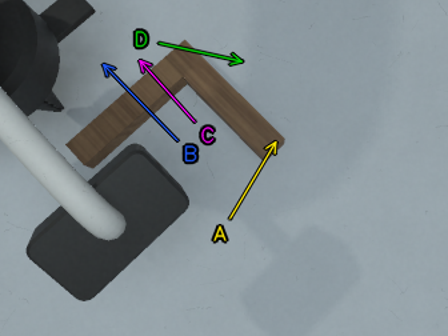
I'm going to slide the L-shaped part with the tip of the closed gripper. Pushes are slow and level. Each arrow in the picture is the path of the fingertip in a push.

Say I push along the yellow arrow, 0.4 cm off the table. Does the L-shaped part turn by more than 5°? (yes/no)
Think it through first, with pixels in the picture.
The push goes from (230, 218) to (275, 142).
In the picture, it goes mostly up.
The center of mass is at (179, 106).
The push's line passes right of the center of mass.
Pushing up, right of the center of mass, turns it counterclockwise.
Answer: yes
